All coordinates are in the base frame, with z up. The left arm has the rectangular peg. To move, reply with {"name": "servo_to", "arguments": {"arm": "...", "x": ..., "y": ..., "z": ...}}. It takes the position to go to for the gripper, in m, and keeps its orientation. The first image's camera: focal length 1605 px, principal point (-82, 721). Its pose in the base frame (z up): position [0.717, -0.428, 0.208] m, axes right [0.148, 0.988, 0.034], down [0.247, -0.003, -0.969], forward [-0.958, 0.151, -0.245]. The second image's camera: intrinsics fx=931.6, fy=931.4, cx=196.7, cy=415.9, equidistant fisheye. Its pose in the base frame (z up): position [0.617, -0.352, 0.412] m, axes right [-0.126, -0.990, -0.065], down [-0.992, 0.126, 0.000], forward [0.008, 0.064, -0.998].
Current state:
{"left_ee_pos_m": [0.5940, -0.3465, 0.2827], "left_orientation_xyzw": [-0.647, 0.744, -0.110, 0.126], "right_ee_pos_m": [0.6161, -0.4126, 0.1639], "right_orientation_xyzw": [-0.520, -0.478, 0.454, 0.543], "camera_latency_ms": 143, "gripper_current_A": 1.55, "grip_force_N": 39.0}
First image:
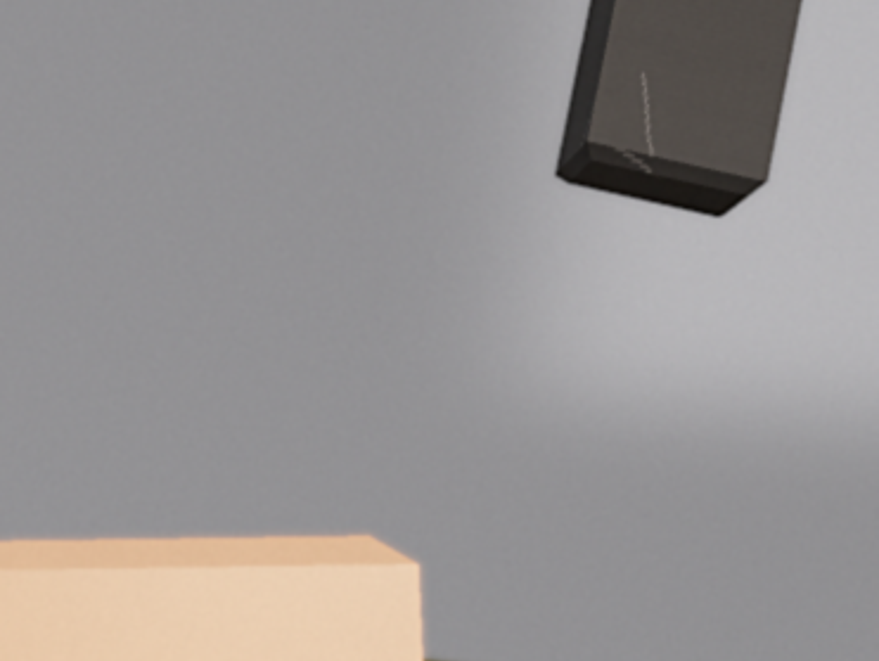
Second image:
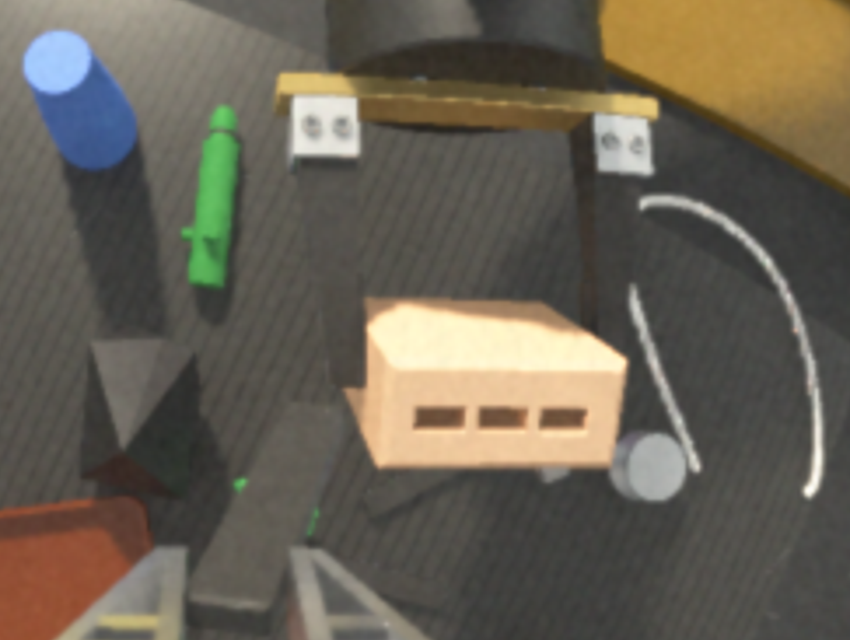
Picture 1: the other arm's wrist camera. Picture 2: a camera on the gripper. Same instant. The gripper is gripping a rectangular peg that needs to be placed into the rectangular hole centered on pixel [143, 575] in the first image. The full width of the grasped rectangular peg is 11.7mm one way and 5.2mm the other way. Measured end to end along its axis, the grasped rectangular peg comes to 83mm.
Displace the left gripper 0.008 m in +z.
{"name": "servo_to", "arguments": {"arm": "left", "x": 0.5940, "y": -0.3465, "z": 0.2907}}
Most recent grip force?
39.0 N
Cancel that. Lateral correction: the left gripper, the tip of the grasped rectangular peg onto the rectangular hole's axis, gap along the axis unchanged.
{"name": "servo_to", "arguments": {"arm": "left", "x": 0.5810, "y": -0.3775, "z": 0.2782}}
